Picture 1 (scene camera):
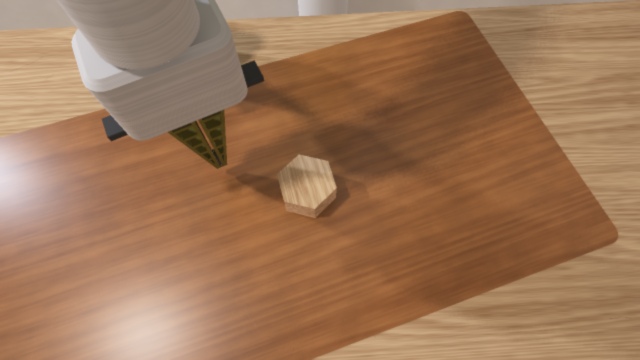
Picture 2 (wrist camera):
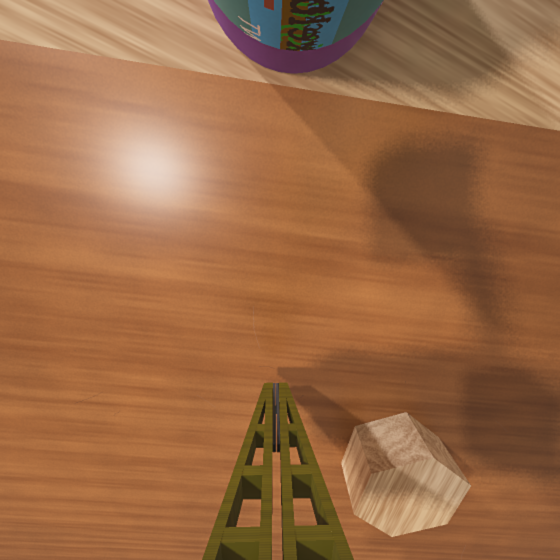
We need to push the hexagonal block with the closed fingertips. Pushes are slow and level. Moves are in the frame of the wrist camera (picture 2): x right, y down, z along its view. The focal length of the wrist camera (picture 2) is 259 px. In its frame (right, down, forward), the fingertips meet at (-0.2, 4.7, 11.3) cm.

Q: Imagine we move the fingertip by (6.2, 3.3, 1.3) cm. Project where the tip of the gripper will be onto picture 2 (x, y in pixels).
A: (402, 443)

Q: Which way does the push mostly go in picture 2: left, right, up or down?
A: right

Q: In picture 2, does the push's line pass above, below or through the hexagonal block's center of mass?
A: Above it

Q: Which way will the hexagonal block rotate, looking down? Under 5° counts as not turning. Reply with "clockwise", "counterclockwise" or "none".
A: clockwise
